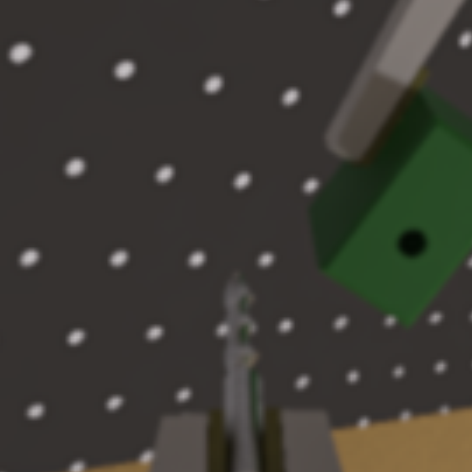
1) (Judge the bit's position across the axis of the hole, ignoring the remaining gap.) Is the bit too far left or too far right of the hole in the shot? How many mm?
Left, 26.8 mm
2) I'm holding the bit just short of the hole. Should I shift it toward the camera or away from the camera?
I should shift it toward the camera.
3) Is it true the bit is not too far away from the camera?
No
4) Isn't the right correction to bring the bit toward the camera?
Yes
